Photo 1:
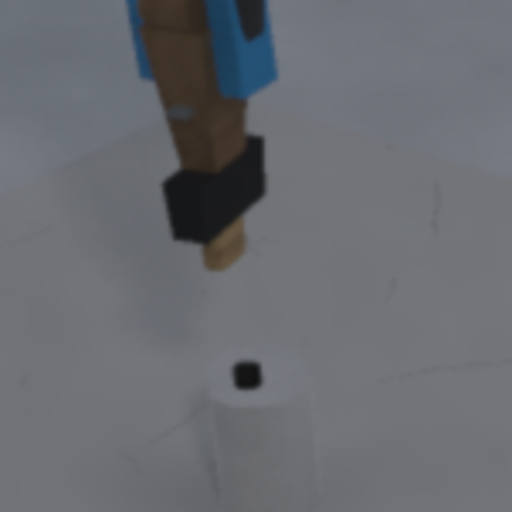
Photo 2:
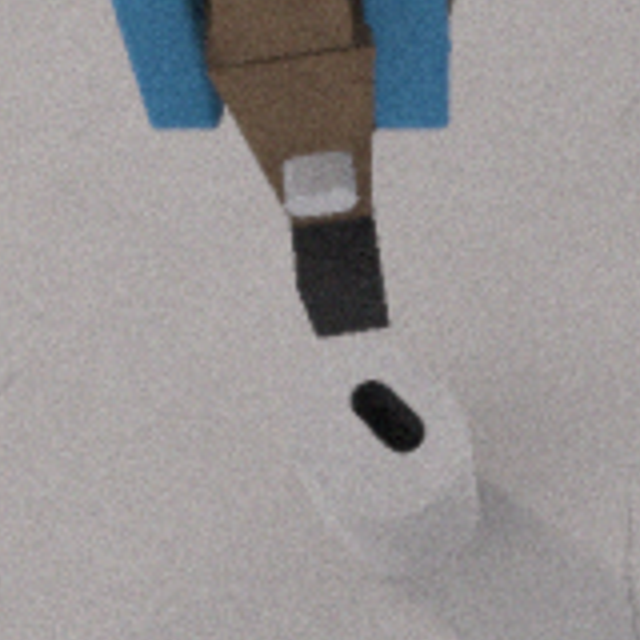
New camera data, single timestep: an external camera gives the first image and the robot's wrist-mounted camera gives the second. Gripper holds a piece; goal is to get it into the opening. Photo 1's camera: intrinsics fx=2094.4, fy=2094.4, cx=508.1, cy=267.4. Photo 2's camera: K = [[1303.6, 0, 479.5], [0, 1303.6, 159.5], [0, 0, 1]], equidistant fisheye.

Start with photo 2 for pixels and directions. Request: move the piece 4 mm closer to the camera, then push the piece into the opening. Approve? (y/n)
No. Twist the piece 34° counterclockwise, as seen from its rear end. Then make that move, and push it straight in.
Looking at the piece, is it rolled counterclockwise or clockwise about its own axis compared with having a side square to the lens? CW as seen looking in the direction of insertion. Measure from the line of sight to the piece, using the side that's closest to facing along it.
Clockwise
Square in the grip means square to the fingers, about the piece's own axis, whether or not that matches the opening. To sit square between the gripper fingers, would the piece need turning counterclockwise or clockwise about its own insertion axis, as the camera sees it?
Clockwise
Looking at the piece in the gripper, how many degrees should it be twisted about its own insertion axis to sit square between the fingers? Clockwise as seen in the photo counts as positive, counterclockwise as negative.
9°
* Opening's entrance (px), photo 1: (247, 375)
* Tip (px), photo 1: (225, 258)
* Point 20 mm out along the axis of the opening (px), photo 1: (238, 287)
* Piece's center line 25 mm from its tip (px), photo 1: (211, 140)
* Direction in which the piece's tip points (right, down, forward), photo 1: [0.04, 0.88, 0.47]
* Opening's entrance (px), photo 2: (387, 416)
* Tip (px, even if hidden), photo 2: (350, 280)
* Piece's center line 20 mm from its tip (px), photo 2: (328, 181)
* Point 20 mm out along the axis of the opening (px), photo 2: (370, 349)
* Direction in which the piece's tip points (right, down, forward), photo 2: [0.03, 0.56, 0.83]
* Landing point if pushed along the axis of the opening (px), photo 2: (377, 386)
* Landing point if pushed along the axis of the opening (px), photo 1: (239, 386)
